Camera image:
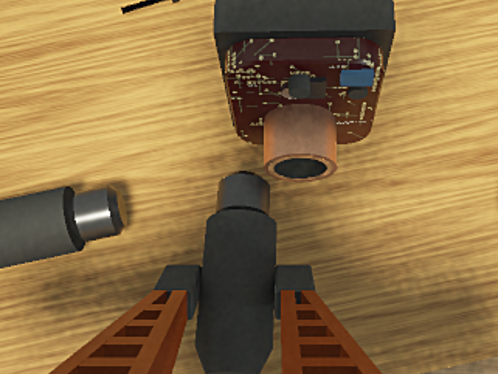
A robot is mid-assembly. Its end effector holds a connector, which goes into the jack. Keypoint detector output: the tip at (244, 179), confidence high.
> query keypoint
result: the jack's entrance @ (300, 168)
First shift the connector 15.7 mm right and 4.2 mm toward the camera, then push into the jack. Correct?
Not yet. Tilt the connector's back end 6° away from the camera, pivoting on its tip. Then make that move, and push it straight in.

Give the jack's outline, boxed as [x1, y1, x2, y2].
[273, 157, 327, 178]

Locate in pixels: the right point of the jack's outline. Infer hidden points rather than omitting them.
(327, 168)

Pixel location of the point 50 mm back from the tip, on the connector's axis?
(232, 358)

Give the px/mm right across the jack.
3.6

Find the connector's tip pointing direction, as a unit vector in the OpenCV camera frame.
[0.03, -0.87, 0.49]

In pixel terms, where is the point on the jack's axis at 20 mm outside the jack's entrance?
(301, 237)

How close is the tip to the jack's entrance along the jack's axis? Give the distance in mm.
1.8 mm

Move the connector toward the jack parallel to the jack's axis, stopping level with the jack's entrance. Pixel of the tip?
(244, 173)

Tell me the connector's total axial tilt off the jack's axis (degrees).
7°
